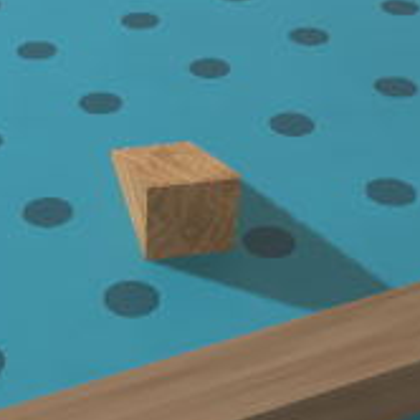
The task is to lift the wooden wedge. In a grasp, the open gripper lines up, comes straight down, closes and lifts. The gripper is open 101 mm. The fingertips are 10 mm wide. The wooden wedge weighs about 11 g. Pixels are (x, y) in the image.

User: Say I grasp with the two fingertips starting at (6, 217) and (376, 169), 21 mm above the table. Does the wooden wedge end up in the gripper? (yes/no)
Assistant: yes
